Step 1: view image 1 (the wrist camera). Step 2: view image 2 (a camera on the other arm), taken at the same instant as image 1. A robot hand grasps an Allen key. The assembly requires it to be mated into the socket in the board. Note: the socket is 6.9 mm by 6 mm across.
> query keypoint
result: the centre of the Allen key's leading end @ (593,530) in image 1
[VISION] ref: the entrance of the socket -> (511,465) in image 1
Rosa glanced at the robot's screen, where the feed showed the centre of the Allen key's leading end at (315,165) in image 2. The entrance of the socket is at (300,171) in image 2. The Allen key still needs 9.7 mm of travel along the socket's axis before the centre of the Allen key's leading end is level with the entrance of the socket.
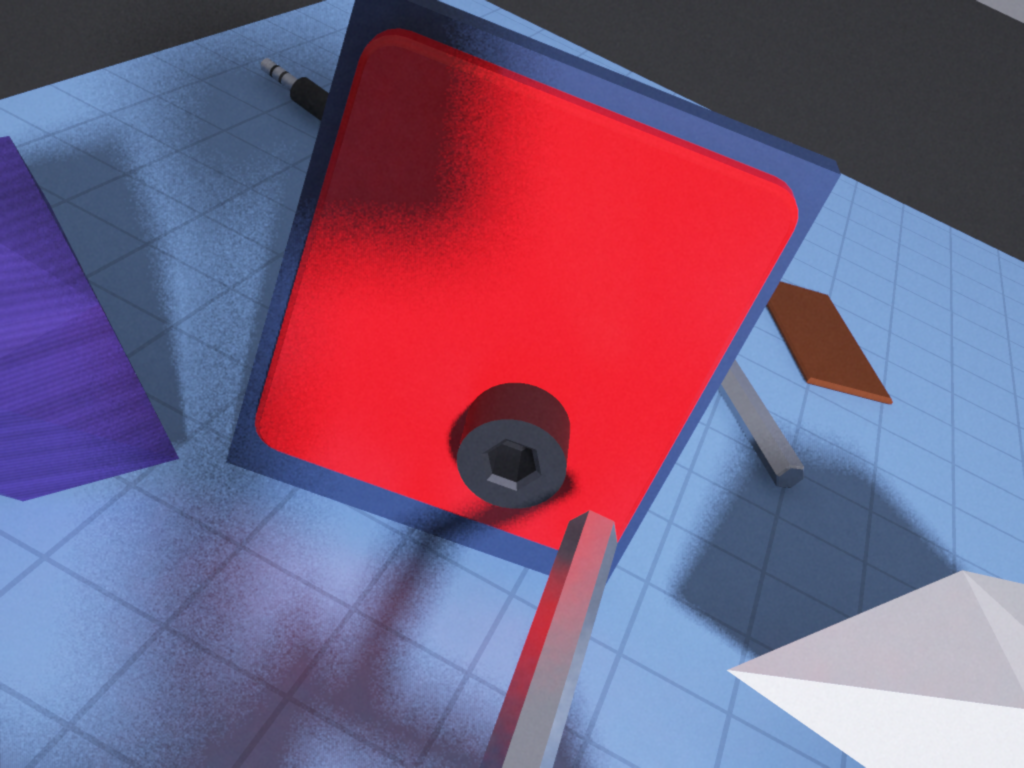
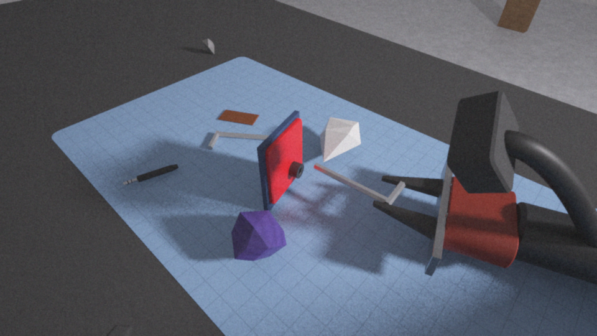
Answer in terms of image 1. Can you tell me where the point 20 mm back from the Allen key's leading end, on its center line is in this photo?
(559,636)
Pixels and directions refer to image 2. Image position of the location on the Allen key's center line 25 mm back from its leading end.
(337,176)
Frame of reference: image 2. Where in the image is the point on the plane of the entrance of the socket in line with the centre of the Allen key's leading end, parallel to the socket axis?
(306,162)
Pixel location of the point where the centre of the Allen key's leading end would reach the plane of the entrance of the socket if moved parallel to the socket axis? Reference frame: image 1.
(596,483)
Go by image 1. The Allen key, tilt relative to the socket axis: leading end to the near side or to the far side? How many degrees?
far side, 3°
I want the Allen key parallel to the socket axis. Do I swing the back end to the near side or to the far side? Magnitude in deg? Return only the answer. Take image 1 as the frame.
far side, 3°
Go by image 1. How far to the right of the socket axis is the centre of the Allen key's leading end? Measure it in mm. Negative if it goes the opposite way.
11.5
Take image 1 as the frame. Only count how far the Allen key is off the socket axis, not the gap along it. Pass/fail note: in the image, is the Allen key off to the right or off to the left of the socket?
Off to the right
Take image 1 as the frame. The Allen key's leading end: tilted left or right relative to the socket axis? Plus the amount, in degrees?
right, 9°
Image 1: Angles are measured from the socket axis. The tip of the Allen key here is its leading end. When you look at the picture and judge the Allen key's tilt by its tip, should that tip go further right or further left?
The tip should go further left.
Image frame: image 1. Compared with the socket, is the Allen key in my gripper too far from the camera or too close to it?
It's too far from the camera.
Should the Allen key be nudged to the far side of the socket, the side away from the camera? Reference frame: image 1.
No
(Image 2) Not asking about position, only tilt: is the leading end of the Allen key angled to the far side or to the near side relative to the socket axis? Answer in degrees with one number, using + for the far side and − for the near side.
6
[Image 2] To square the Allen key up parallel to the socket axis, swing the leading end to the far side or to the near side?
near side
